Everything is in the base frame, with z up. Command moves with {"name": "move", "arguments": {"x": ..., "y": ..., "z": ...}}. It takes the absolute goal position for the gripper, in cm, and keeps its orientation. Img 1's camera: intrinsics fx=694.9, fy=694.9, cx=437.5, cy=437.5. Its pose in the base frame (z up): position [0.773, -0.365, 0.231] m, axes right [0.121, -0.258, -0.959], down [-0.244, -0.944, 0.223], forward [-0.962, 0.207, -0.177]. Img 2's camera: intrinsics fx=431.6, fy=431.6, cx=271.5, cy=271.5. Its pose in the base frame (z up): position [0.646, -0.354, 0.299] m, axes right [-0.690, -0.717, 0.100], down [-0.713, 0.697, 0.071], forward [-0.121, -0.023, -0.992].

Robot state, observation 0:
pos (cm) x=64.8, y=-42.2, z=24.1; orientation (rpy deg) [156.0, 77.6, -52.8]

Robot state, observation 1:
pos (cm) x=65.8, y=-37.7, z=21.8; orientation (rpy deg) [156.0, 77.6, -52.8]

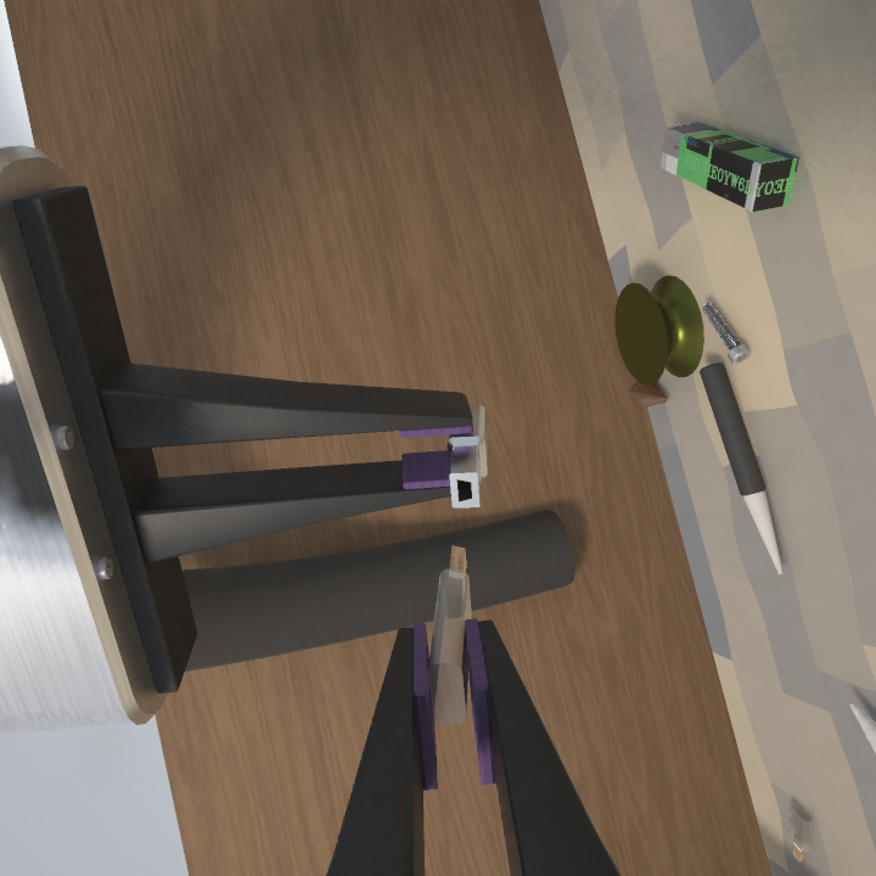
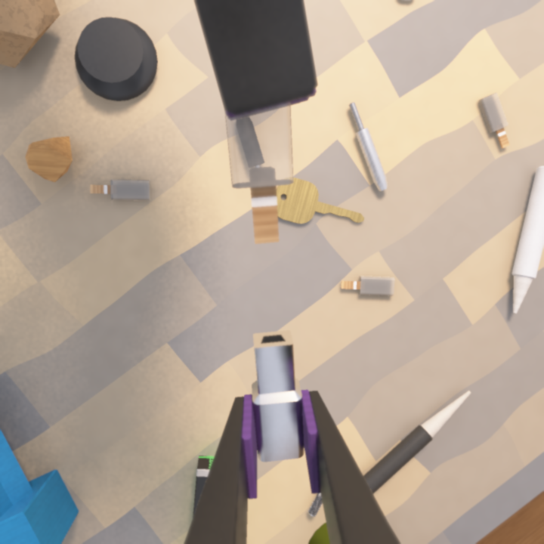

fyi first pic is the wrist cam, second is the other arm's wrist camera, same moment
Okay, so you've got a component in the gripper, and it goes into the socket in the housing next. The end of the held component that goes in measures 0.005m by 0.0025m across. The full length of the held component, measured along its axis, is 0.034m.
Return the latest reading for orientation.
[156.0, 77.6, -52.8]
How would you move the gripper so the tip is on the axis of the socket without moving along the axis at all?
{"name": "move", "arguments": {"x": 65.8, "y": -37.7, "z": 21.8}}
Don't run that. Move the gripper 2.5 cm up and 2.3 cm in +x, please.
{"name": "move", "arguments": {"x": 68.1, "y": -37.7, "z": 24.3}}
